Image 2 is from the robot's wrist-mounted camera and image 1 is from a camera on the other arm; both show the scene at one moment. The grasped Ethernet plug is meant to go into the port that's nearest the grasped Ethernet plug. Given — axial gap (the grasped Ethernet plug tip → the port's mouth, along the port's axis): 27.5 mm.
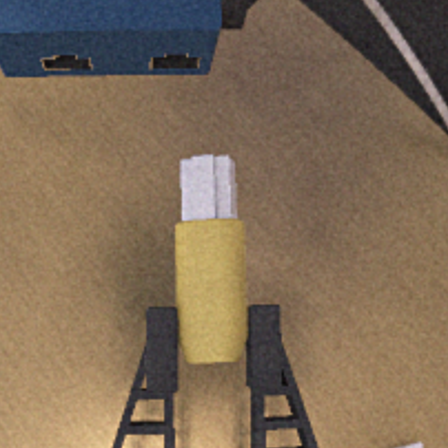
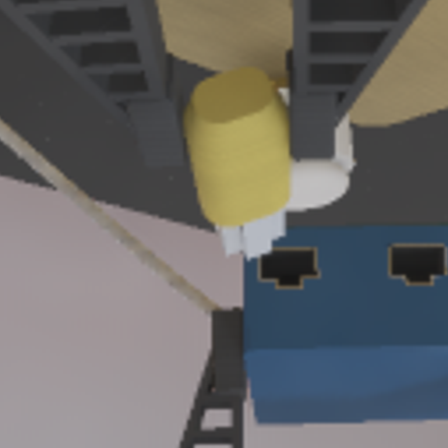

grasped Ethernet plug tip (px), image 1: [207, 160]
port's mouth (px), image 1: [174, 62]
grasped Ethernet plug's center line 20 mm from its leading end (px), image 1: [210, 243]
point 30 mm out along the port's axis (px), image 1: [177, 176]
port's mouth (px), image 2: [288, 263]
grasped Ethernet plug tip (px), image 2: [249, 231]
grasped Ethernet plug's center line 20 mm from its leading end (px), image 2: [243, 181]
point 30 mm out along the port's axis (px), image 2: [285, 199]
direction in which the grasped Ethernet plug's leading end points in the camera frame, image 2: [0.03, 0.28, 0.96]
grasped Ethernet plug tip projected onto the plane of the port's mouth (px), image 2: [256, 286]
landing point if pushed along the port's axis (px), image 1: [203, 54]
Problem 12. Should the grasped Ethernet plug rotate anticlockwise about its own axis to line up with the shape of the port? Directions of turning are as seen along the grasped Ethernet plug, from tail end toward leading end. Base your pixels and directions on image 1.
no
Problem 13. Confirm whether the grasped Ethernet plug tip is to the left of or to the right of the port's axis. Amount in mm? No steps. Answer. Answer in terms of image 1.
7 mm right
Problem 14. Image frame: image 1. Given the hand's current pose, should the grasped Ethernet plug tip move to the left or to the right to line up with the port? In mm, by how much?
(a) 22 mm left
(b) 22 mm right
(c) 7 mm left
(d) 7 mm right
c
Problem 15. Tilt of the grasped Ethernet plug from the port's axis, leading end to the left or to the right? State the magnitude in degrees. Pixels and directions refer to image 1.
0.0°
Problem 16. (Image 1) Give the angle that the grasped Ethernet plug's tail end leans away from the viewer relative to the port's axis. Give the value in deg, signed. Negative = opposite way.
0.0
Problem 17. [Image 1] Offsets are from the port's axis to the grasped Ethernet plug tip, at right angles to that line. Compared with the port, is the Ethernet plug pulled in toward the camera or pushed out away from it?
Pulled in
